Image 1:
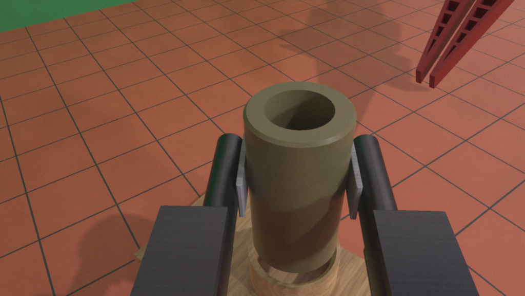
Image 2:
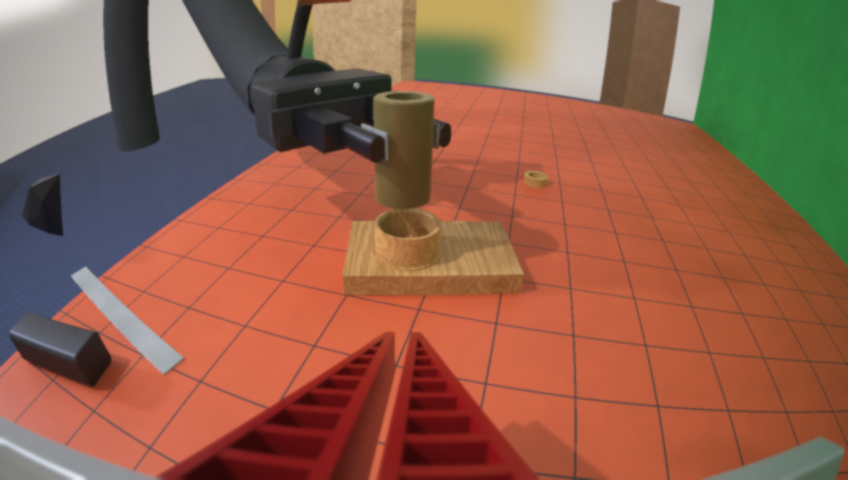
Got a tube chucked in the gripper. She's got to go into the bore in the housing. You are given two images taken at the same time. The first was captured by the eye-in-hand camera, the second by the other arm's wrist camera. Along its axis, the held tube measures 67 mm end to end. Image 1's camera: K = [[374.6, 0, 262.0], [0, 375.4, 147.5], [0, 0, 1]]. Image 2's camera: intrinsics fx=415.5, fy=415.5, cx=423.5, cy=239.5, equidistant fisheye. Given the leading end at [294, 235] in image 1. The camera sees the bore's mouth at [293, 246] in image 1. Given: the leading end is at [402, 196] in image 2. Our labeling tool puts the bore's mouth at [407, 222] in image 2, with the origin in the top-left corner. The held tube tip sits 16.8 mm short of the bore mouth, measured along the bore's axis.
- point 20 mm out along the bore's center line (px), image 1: [294, 219]
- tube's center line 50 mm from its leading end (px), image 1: [297, 149]
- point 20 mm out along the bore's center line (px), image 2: [408, 195]
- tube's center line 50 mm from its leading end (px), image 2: [403, 123]
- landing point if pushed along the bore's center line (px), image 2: [402, 218]
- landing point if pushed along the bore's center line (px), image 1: [293, 257]
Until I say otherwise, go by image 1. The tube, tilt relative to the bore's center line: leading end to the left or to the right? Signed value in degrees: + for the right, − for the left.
0
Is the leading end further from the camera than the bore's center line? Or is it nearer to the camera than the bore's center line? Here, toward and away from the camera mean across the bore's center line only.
nearer
